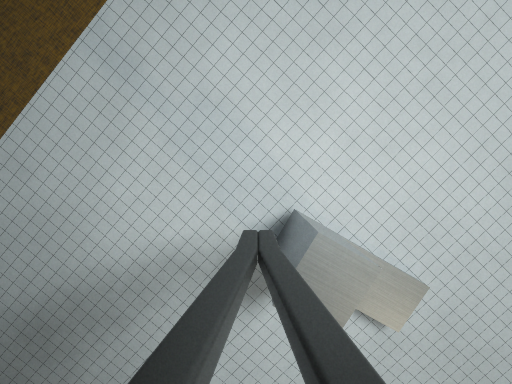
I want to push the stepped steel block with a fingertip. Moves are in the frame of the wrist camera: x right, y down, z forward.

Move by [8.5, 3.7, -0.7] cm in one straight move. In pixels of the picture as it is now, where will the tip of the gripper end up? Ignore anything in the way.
[407, 305]

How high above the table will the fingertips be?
6.9 cm

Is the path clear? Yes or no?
No

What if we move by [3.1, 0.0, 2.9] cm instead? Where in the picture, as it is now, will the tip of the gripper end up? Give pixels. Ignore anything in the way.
[298, 228]

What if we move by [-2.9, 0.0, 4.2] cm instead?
[221, 225]

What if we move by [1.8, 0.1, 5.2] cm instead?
[277, 224]

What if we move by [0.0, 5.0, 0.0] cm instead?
[258, 321]

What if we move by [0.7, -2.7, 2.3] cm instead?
[267, 191]

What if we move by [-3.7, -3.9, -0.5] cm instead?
[192, 170]

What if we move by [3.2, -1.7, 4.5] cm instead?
[295, 204]
